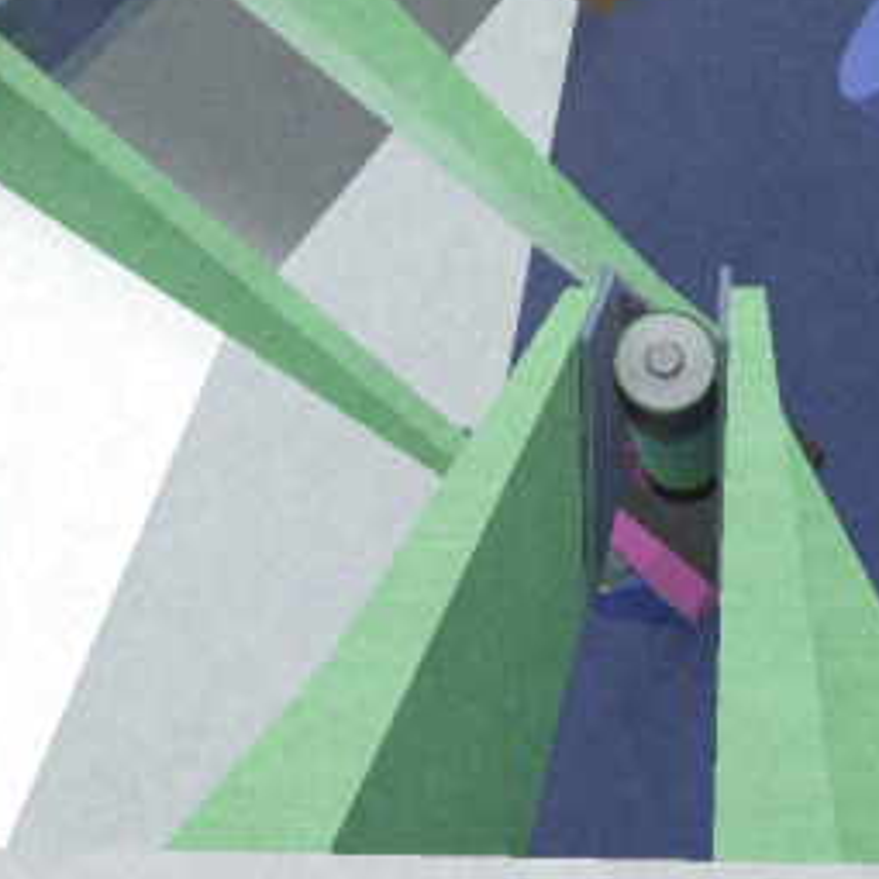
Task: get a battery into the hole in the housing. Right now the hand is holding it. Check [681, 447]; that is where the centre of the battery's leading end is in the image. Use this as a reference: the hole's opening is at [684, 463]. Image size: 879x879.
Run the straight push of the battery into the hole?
Yes. It's lined up and straight, so push it straight in.
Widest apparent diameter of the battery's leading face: 81 px
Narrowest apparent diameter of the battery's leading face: 80 px
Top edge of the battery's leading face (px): [681, 408]
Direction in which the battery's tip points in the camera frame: [0.05, 0.32, 0.95]
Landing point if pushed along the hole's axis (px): [685, 465]
